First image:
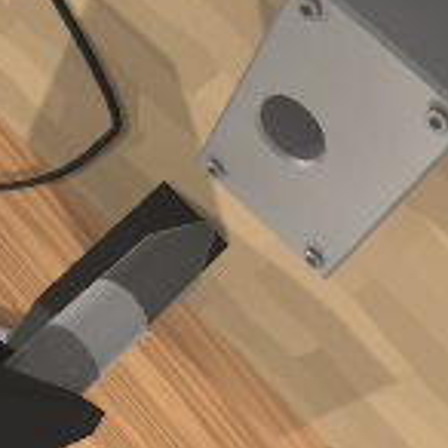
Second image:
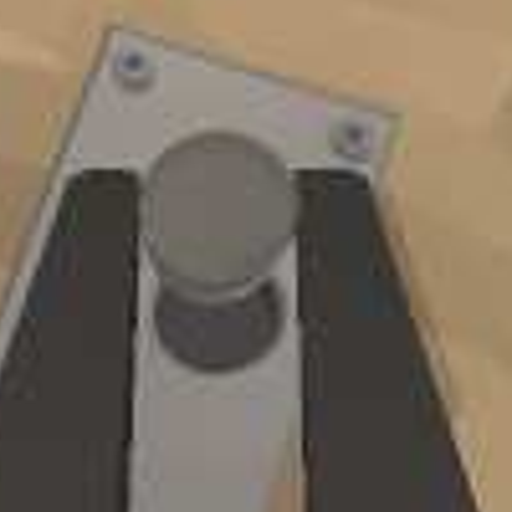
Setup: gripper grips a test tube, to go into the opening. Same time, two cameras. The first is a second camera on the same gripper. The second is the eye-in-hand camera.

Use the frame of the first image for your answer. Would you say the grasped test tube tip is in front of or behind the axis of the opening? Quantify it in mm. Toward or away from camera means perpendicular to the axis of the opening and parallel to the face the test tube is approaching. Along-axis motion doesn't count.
3 mm behind
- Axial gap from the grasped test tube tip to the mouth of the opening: 29 mm
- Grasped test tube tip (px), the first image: (208, 227)
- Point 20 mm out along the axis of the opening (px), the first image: (232, 184)
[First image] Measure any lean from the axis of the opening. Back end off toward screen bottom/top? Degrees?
Toward screen top, 2°
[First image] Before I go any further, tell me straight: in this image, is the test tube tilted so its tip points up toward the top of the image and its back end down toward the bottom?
No
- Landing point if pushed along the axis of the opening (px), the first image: (292, 146)
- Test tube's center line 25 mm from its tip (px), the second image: (213, 236)
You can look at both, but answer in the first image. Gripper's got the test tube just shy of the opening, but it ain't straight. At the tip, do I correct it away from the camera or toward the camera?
Toward
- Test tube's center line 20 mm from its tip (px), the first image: (143, 287)
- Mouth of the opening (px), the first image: (289, 130)
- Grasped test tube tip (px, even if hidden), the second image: (209, 255)
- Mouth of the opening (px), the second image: (216, 313)
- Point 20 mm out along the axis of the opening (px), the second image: (219, 296)
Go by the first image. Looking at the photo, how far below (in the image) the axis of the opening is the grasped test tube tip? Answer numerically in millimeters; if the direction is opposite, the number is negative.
3
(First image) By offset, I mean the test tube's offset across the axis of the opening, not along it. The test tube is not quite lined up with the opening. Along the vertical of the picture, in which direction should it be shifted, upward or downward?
Upward
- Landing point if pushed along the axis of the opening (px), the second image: (207, 284)
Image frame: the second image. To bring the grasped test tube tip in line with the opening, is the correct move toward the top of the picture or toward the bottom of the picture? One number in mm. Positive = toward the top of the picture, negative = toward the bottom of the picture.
-4
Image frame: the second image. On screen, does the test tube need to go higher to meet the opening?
No
